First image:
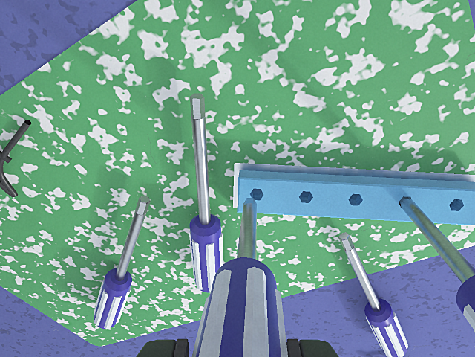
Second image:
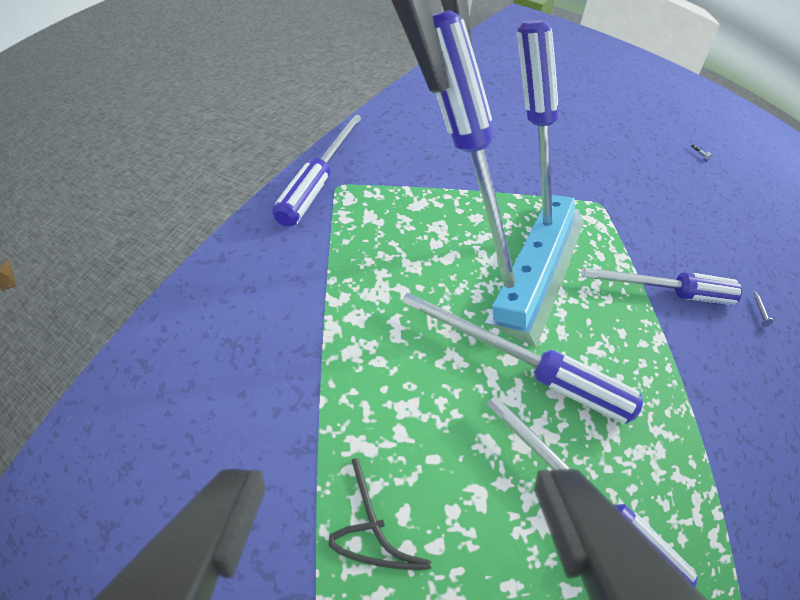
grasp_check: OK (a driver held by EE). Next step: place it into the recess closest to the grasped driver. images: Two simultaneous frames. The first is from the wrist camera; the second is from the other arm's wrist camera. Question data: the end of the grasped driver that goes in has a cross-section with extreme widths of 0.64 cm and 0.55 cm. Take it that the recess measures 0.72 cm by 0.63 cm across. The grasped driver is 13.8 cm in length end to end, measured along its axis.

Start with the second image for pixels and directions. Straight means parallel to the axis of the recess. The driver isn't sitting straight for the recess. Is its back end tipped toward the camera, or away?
Away

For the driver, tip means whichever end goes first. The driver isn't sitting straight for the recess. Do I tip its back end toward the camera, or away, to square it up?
Toward

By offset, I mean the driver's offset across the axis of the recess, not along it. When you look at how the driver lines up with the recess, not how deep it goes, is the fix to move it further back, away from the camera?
Yes

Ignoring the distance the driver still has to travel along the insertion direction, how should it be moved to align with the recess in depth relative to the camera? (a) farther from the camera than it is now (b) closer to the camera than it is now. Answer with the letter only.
a

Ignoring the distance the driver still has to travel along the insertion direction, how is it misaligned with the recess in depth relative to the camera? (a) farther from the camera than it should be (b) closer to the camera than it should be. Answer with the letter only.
b

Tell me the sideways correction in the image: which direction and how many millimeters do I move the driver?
Right, 1 mm

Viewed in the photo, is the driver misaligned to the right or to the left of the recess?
Left

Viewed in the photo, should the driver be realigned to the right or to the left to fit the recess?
Right

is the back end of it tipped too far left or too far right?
left

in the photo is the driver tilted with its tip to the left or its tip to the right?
right

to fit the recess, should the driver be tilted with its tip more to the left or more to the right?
left
